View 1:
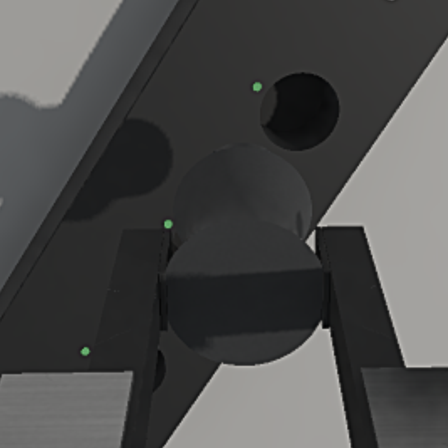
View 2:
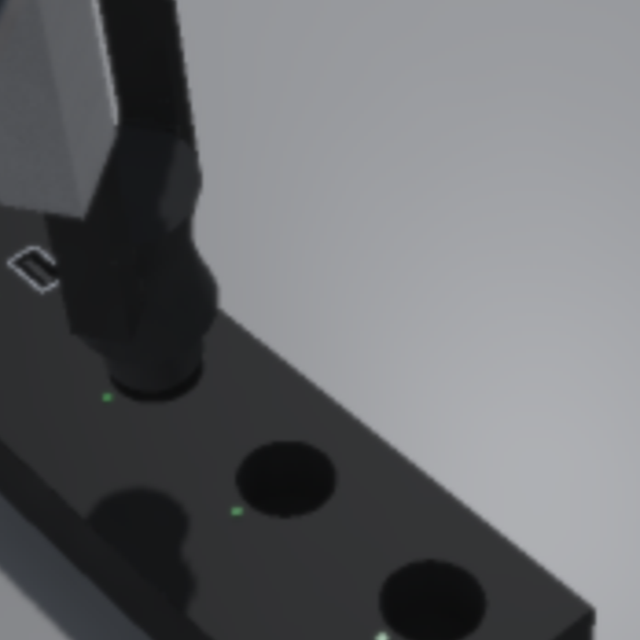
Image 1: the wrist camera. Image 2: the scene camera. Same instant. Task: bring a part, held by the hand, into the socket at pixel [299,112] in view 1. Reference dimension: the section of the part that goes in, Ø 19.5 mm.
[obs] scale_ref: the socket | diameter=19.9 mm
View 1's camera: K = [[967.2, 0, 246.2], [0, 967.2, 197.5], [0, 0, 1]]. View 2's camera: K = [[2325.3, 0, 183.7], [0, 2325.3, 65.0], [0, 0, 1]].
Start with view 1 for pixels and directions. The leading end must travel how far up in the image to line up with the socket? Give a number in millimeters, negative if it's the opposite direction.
+7.3

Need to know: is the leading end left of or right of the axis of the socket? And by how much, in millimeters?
left, 18.8 mm

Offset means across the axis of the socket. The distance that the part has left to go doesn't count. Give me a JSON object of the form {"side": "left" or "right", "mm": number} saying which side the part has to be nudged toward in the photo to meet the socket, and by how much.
{"side": "right", "mm": 18.8}

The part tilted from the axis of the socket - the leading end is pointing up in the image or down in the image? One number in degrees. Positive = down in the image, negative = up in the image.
0

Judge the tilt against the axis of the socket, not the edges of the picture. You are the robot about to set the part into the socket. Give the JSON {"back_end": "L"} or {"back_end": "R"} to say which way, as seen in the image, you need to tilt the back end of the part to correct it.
{"back_end": "R"}

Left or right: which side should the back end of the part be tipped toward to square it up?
Right
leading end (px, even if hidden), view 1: (241, 182)
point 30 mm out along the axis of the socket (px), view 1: (331, 153)
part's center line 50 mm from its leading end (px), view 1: (244, 292)
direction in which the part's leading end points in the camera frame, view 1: [-0.01, -0.39, 0.92]
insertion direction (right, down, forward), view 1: [-0.18, -0.37, 0.91]
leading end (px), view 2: (153, 351)
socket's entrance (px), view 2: (155, 368)
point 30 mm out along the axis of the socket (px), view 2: (145, 261)
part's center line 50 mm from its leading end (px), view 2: (123, 187)
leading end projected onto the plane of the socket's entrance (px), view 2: (162, 440)
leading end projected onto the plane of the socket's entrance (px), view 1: (223, 145)
